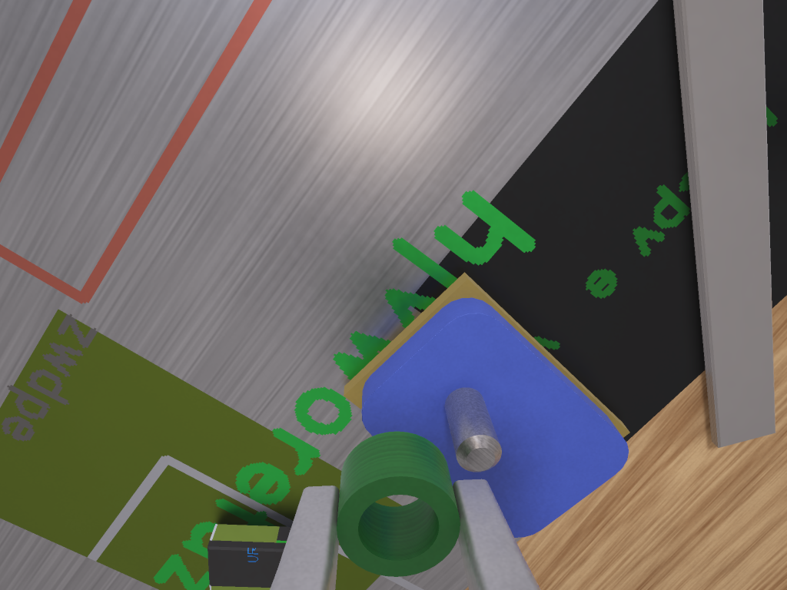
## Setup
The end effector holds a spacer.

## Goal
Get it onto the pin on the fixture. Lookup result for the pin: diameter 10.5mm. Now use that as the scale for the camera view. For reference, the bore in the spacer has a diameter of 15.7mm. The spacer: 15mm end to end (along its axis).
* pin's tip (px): (480, 459)
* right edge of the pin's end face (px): (495, 457)
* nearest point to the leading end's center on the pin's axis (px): (483, 467)
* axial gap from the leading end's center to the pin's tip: 3 mm
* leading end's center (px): (395, 477)
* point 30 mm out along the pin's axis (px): (515, 576)
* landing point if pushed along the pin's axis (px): (394, 469)
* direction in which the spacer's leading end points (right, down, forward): [-0.04, -0.31, 0.95]
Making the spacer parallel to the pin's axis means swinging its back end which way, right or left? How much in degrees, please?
left, 1 degree
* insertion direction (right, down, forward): [-0.04, -0.37, 0.93]
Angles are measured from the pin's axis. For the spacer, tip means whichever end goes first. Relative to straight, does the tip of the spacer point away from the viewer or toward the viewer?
away
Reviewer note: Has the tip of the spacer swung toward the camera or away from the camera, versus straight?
The tip has swung 3° away from the camera.
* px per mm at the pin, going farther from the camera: 3.6
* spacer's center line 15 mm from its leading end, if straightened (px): (398, 531)
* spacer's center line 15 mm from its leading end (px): (398, 527)
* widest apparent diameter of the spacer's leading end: 108 px
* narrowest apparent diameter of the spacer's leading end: 90 px
